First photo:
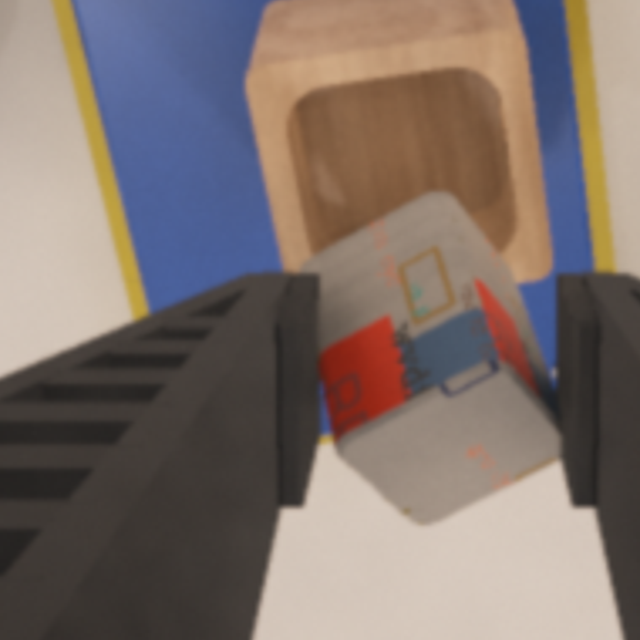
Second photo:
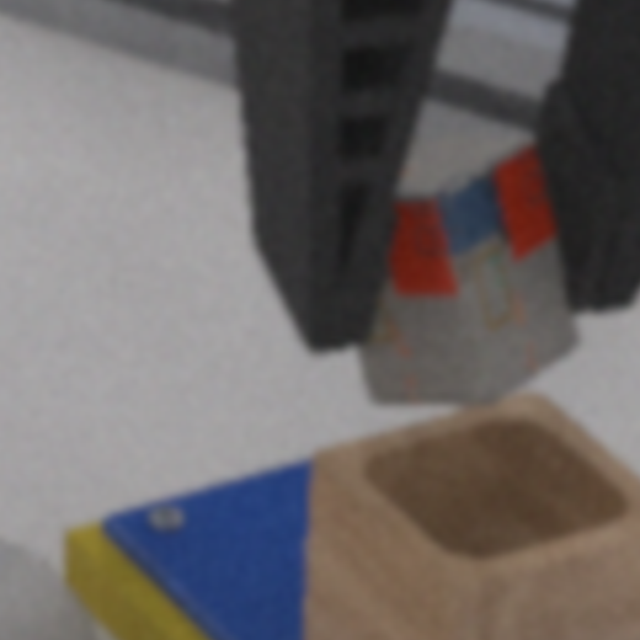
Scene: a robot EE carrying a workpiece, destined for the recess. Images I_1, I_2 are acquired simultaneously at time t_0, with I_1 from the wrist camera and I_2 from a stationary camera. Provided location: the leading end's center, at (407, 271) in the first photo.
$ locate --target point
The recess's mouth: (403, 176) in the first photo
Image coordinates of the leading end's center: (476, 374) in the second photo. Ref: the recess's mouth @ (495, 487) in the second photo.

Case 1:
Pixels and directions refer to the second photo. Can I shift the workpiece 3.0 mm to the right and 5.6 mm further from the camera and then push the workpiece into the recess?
Not yet. That move goes the wrong way. Swing the workpiece's rear end 18° to the right and 12° nearer to the camera, pivoting on its leading end. Twist it 22° clockwise, as seen from its rear end. Move the workpiece 3.0 mm to the right and 5.6 mm nearer to the camera. Then guide it straight in.
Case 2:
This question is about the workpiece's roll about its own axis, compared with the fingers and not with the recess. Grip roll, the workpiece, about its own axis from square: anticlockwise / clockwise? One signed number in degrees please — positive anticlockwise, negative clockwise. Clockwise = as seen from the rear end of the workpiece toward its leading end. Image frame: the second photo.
28
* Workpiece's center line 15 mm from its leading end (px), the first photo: (438, 381)
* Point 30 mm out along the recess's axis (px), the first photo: (408, 309)
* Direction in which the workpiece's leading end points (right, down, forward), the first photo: [-0.22, -0.64, 0.74]
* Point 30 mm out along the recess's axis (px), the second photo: (514, 239)
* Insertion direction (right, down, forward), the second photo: [-0.05, 0.77, 0.64]
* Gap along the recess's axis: 10.3 mm
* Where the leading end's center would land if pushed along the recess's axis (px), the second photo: (470, 457)
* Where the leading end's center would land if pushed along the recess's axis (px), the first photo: (406, 228)
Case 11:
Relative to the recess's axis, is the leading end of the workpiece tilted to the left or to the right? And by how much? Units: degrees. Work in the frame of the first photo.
10° left
